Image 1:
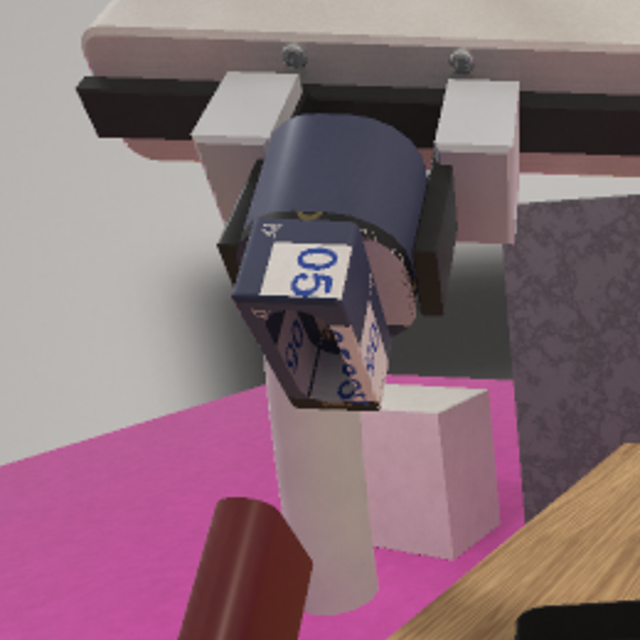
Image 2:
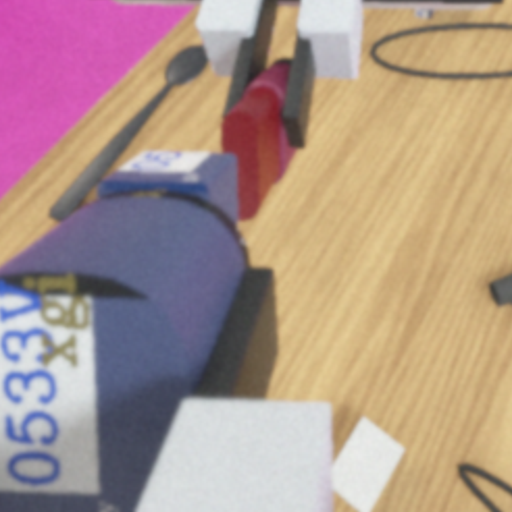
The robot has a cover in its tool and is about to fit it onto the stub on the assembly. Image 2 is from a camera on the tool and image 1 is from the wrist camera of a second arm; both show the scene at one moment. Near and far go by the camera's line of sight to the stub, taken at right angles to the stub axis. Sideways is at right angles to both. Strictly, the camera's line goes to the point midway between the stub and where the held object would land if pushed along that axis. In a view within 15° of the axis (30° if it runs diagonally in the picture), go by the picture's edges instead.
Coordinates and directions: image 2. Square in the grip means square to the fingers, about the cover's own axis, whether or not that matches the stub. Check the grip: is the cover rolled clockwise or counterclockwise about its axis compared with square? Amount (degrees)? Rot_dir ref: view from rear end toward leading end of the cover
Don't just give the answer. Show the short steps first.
Across its leading end, its midline runs from (143, 246) to (239, 248)
Square in the fingers, that would run from (143, 246) to (239, 248)
So it's rolled about 0°
Final answer: 0 degrees

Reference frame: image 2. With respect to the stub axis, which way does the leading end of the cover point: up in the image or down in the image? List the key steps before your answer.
Leading end at (191, 247)
30 mm back along its center line: (101, 358)
If it were straight, that would be at (103, 371)
The difference has a component of 13.3 px up in the image
At about 7.56 px/mm, that's 13.3 / 7.56 = 1.8 mm
Its rear end leans asin(1.8 / 30) = 3° that way, so its leading end points down in the image
Final answer: down

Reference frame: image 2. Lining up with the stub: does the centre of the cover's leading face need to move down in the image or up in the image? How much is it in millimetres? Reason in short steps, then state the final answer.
Leading end at (191, 247), stub at (240, 167)
Gap along the axis ≈ 30.7 mm
Pushed straight on, it lands at (241, 176)
Its miss has a component of 8.8 px down in the image
Scale that way ≈ 4.48 px/mm
Offset = 8.8 / 4.48 = 2.0 mm
Final answer: 2.0 mm up

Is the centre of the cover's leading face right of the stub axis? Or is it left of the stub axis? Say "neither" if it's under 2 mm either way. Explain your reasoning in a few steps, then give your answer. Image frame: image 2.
Leading end at (191, 247), stub at (240, 167)
Gap along the axis ≈ 30.7 mm
Pushed straight on, it lands at (241, 176)
Its miss has a component of 0.9 px right
Scale that way ≈ 4.71 px/mm
Offset = 0.9 / 4.71 = 0.2 mm
Final answer: neither

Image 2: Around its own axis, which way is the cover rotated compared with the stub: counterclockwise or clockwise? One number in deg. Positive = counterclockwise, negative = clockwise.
0
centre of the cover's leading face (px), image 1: (314, 360)
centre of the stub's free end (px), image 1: (268, 537)
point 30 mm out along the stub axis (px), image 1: (311, 357)
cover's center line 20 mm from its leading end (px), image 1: (335, 261)
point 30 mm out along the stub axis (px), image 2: (190, 234)
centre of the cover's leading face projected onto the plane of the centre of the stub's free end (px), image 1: (271, 542)
